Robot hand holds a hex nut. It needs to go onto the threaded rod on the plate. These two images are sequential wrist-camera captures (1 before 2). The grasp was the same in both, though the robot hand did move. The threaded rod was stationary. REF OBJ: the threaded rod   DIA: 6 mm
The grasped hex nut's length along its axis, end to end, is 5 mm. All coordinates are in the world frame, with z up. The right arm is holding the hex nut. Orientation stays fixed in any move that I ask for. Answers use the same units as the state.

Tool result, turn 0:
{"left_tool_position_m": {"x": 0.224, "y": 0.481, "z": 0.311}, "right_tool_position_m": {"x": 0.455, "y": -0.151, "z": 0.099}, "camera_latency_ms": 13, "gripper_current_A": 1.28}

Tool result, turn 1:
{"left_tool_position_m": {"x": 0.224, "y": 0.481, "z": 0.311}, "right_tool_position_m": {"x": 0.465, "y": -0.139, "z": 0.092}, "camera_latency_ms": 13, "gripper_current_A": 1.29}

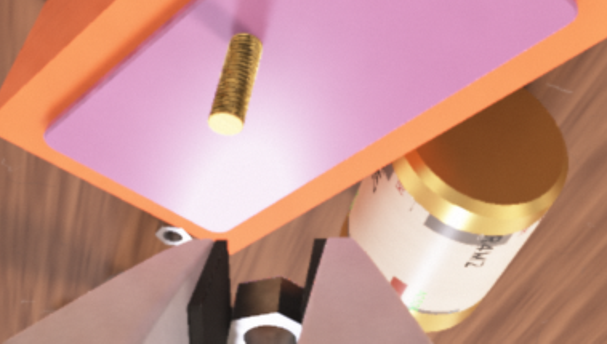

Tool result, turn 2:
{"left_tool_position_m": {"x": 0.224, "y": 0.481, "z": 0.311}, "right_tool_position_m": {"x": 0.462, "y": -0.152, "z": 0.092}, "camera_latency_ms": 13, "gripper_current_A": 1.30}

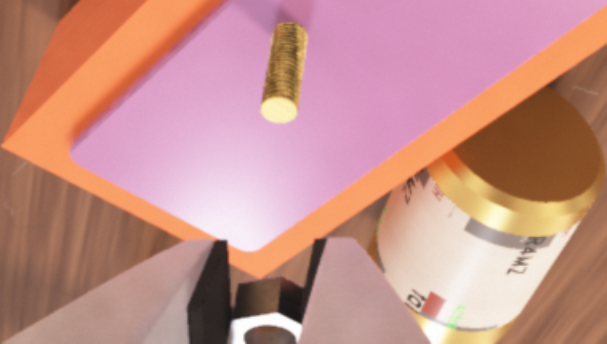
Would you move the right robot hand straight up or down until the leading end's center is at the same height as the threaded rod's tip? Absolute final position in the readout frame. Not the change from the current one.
{"x": 0.462, "y": -0.152, "z": 0.058}
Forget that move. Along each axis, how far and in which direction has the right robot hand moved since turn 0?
{"x": 0.007, "y": -0.001, "z": -0.007}
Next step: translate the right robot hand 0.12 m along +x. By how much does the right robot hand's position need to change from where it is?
{"x": 0.120, "y": 0.000, "z": 0.000}
